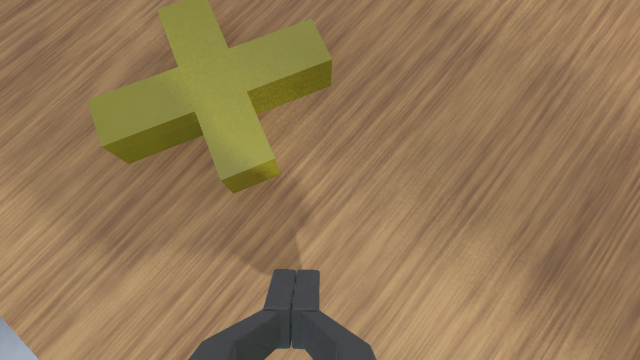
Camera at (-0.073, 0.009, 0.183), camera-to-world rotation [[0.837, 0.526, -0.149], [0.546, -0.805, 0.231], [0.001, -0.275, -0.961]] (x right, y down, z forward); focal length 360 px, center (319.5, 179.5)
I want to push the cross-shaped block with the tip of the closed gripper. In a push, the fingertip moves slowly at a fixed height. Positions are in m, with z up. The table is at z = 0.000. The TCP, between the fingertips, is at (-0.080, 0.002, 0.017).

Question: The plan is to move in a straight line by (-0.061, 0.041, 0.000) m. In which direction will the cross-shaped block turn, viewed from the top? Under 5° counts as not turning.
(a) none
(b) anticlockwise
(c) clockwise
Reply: a

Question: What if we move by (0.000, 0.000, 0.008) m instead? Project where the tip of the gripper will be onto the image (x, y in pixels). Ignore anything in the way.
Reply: (295, 286)

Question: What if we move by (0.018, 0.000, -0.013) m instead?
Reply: (329, 308)

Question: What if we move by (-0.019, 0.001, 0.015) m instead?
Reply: (257, 258)
